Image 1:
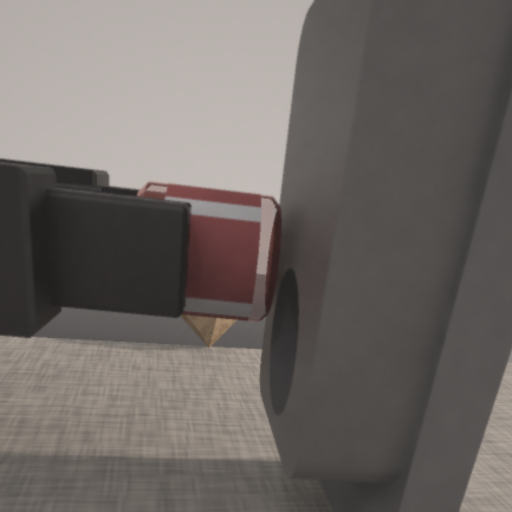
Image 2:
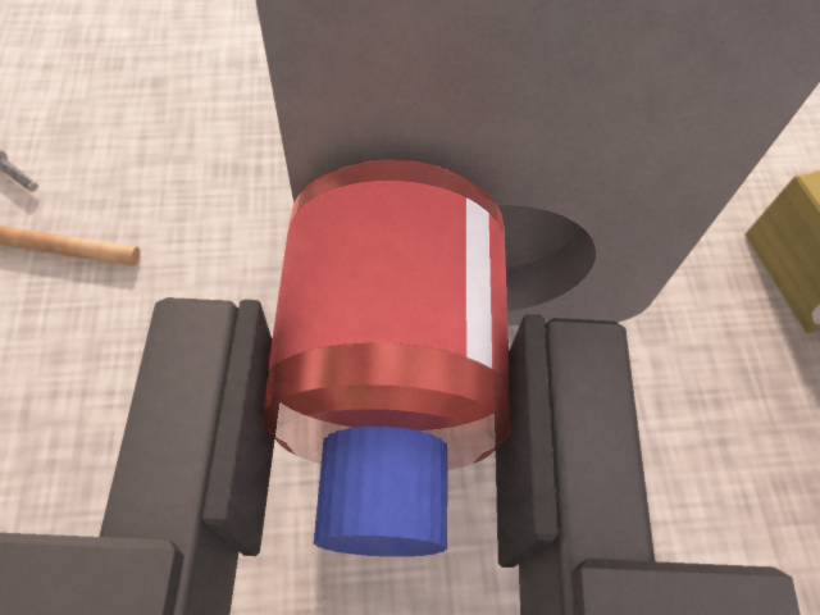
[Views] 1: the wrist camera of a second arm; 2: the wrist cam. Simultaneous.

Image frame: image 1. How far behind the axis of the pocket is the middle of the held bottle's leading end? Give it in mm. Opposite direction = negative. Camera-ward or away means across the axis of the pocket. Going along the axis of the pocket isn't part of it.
13
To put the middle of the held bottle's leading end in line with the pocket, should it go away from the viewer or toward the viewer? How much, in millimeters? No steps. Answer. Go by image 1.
13 mm toward
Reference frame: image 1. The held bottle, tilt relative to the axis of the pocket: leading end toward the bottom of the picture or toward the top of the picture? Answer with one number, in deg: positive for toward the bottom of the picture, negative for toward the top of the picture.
1
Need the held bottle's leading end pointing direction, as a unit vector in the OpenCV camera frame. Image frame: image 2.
[0.04, -0.88, 0.47]
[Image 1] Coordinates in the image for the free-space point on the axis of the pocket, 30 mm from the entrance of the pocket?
[158, 333]
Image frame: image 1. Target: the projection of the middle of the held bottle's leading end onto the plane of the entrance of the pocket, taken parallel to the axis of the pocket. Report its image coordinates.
[281, 262]
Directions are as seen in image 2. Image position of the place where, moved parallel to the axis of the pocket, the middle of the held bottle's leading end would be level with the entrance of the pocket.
[397, 207]
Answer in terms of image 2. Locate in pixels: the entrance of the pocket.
[489, 266]
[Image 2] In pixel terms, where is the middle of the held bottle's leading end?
[397, 219]
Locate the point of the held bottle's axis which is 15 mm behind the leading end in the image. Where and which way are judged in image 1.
[214, 255]
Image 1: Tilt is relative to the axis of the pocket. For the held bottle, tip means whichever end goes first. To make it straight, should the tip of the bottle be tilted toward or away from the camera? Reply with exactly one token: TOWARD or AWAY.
AWAY
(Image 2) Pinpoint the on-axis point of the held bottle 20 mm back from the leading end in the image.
[391, 342]
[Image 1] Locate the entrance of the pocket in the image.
[282, 343]
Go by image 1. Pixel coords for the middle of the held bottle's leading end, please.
[272, 261]
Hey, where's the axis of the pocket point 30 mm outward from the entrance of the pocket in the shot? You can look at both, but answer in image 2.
[501, 436]
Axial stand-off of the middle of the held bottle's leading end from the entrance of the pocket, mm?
2 mm
